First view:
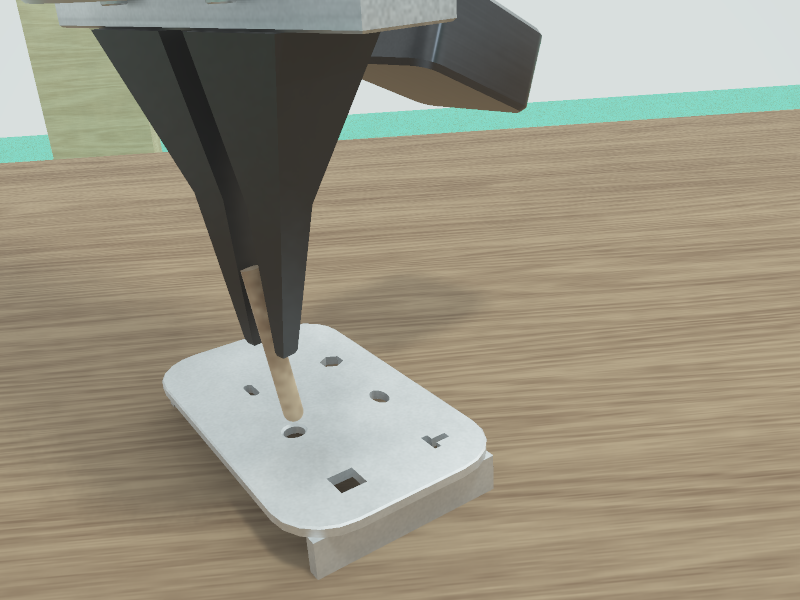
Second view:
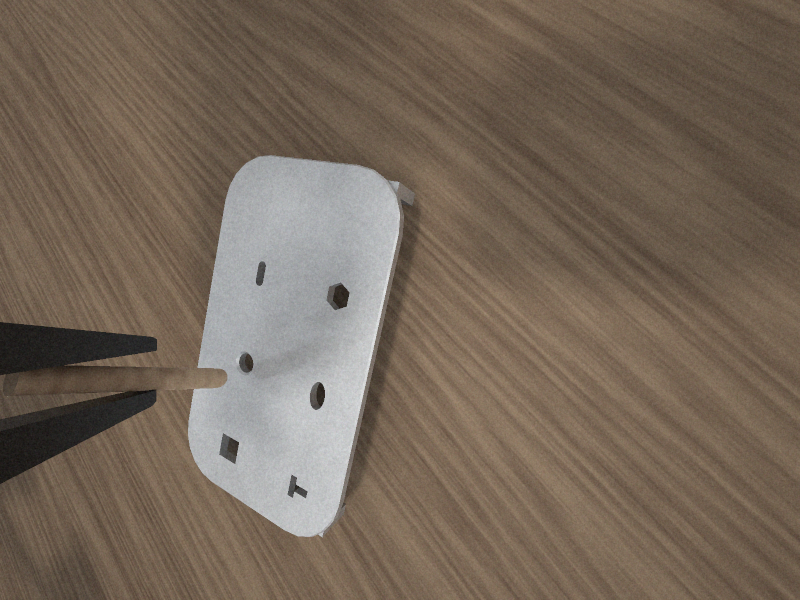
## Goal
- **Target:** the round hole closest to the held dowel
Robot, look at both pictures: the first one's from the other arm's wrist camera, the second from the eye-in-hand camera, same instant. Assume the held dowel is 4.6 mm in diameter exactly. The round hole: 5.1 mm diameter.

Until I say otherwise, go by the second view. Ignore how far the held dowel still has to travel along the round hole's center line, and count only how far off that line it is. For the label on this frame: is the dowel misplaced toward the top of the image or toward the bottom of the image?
Bottom

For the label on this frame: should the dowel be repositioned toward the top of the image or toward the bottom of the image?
Top

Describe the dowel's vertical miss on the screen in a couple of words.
Too far down

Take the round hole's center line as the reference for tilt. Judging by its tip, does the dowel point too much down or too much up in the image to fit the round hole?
down

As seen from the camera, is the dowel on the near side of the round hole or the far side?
far

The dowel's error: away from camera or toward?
Away from the camera.

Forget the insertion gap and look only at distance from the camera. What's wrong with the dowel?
Too far from the camera.
